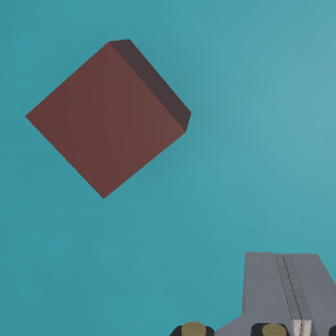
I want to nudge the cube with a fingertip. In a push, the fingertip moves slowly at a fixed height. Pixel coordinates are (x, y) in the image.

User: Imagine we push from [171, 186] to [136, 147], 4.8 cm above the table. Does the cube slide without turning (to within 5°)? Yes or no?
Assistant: Yes
